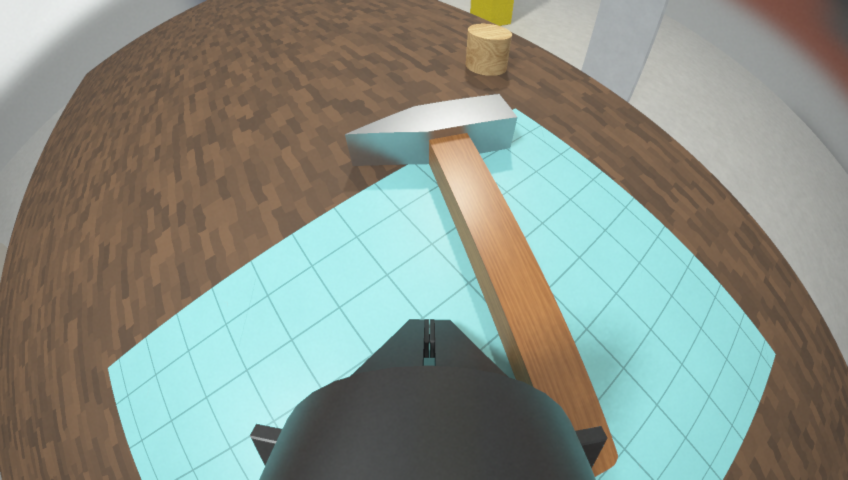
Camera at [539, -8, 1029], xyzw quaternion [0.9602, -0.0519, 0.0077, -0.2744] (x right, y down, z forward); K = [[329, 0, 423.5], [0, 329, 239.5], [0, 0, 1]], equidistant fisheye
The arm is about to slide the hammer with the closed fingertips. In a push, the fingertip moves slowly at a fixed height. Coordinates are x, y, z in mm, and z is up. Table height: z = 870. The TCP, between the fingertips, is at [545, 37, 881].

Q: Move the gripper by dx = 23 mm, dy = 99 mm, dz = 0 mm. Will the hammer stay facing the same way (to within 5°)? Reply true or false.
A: false
